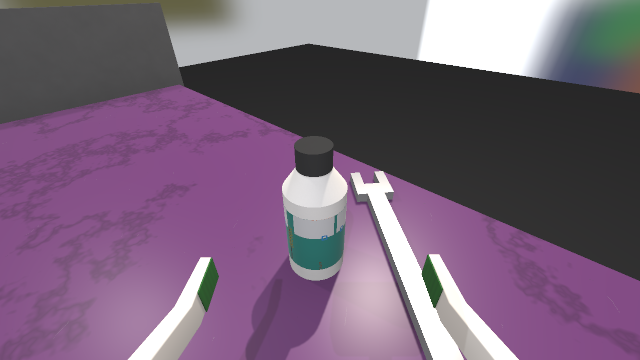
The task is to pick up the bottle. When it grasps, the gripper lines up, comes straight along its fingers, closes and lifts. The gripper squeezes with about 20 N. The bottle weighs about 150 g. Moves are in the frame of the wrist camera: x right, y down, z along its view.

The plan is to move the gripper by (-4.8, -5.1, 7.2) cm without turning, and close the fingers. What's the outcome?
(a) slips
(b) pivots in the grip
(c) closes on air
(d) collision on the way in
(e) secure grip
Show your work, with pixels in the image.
Open fingertips: (187, 167) and (322, 165)
Their height above the table: 10.4 cm
Way in: a finger hits the bottle at (323, 185).
Answer: d

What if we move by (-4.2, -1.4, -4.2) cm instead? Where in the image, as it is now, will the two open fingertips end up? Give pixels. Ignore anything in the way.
(36, 265) and (344, 261)

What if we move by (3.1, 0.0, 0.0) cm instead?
(281, 267) and (489, 264)
